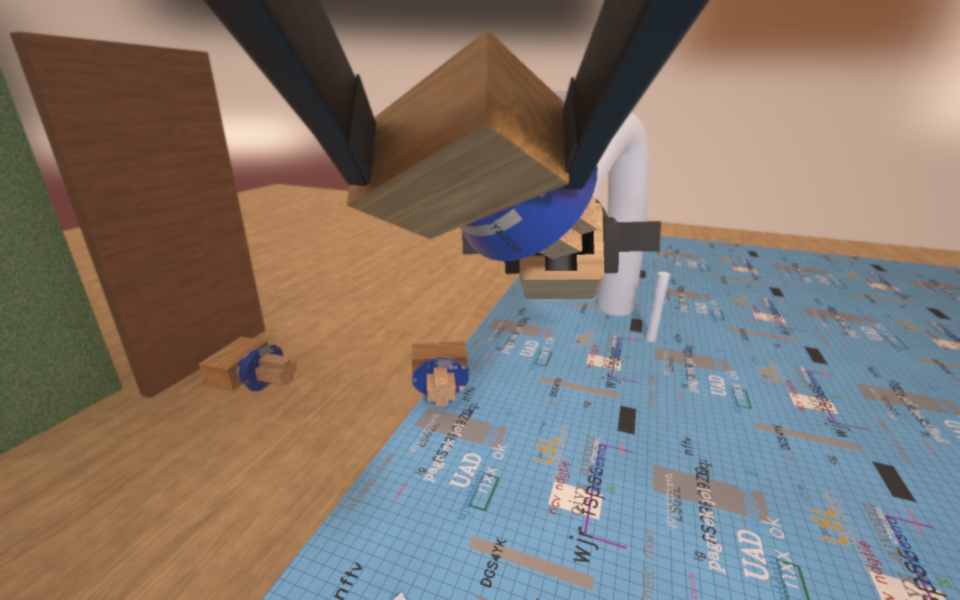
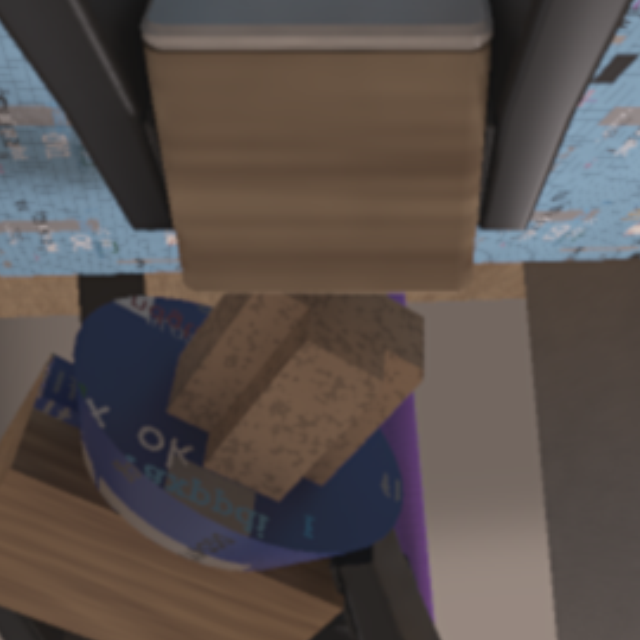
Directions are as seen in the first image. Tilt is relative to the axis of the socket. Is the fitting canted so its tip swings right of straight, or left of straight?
Right
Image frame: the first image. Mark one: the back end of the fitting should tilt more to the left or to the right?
right
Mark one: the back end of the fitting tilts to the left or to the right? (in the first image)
left
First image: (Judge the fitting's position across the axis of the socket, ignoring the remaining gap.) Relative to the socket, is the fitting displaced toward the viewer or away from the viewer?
Away from the viewer
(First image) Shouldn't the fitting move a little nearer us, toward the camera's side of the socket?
Yes
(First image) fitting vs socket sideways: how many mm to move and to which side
2 mm, left
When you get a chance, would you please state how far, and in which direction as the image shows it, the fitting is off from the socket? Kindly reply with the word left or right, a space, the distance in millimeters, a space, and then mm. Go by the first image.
right 2 mm
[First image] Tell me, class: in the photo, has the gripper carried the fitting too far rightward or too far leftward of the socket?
It has carried it too far rightward.
